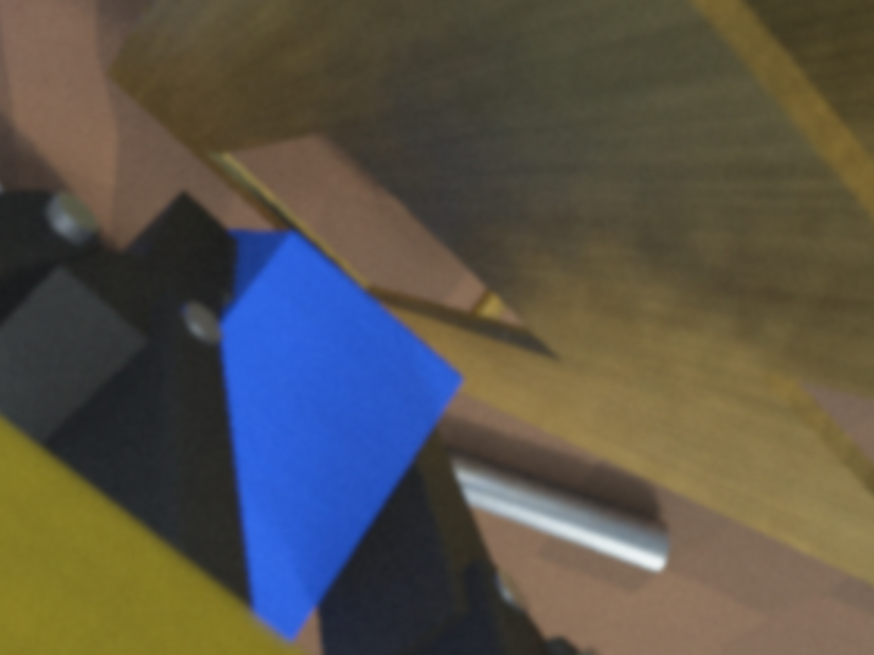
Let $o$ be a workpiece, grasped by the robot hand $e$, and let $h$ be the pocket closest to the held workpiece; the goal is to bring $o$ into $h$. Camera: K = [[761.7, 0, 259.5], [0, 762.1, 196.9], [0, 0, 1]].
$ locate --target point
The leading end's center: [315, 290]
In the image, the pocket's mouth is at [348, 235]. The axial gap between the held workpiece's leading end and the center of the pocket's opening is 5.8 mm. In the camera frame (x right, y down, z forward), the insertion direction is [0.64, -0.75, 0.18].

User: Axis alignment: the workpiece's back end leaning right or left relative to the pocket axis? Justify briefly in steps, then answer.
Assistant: Leading end at [315, 290]
20 mm back along its center line: [235, 401]
If it were straight, that would be at [230, 396]
The difference has a component of 6.4 px right
At about 6.99 px/mm, that's 6.4 / 6.99 = 0.9 mm
Its back end leans asin(0.9 / 20) = 3° that way, so its leading end points left
=> Right
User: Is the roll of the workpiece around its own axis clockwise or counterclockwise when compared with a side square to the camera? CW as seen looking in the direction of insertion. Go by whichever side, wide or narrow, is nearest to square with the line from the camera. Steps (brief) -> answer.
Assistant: Across its leading end, its midline runs from [243, 229] to [383, 347]
Square to the camera, that would run from [238, 233] to [395, 349]
So it's rolled about 21° clockwise
=> Clockwise
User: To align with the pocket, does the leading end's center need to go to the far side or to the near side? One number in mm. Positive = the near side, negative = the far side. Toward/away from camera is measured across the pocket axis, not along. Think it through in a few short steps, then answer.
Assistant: Leading end at [315, 290], pocket at [348, 235]
Gap along the axis ≈ 5.8 mm
Pushed straight in, it lands at [339, 260]
Its miss has a component of 24.7 px to the far side
Scale that way ≈ 1.41 px/mm
Offset = 24.7 / 1.41 = 17.5 mm
=> 17.5
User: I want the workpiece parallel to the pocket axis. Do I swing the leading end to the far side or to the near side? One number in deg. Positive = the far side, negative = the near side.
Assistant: -2
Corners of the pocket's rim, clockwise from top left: [217, 159], [323, 138], [538, 346], [362, 292]
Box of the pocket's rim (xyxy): [217, 138, 538, 346]
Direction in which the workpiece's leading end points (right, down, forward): [0.60, -0.77, 0.22]
